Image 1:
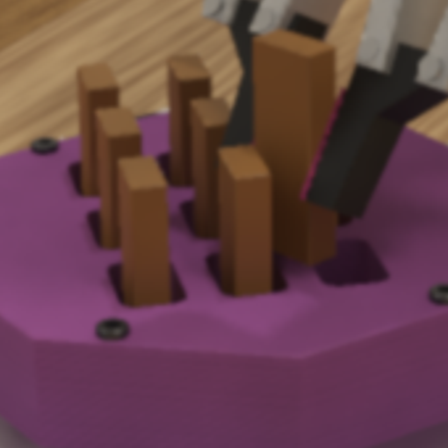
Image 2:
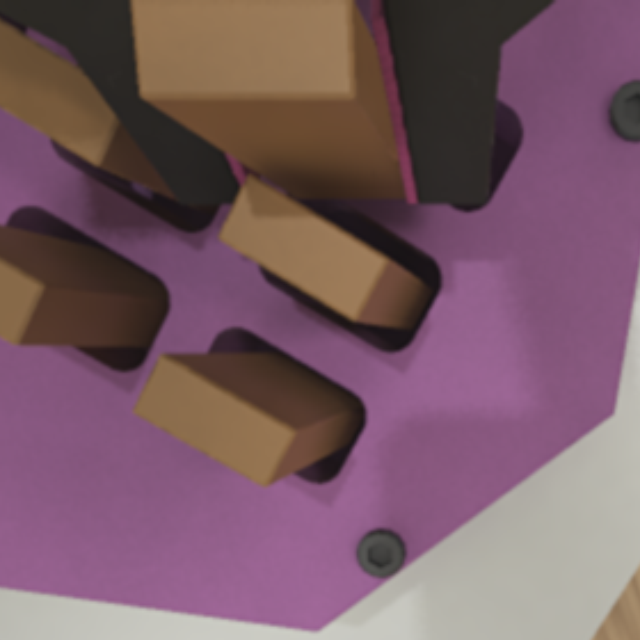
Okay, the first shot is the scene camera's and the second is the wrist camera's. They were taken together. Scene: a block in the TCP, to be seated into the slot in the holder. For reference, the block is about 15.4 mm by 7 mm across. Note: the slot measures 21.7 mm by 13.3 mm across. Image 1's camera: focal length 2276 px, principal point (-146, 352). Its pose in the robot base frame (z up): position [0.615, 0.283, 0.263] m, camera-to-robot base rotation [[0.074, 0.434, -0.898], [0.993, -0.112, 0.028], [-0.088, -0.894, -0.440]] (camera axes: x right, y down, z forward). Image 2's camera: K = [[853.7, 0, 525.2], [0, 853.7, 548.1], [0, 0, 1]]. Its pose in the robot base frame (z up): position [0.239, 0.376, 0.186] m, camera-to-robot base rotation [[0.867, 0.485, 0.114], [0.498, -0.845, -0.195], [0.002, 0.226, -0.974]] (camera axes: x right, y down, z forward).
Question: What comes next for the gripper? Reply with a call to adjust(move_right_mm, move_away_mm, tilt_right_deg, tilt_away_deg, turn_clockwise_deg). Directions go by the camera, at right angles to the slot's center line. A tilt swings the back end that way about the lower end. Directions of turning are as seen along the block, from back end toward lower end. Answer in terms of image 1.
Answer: adjust(9.6, -2.2, 0, 0, 31)
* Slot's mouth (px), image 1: (345, 262)
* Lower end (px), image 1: (295, 250)
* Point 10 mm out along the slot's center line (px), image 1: (345, 214)
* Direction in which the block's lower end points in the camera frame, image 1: [0.09, 0.89, 0.44]
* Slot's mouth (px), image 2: (427, 123)
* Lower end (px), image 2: (358, 168)
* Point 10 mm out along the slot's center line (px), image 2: (417, 99)
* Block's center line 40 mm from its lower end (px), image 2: (256, 58)
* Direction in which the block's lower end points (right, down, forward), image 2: [0.00, -0.23, 0.97]
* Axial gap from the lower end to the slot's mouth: 1.5 mm
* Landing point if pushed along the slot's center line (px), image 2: (360, 170)
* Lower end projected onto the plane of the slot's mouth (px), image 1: (295, 257)
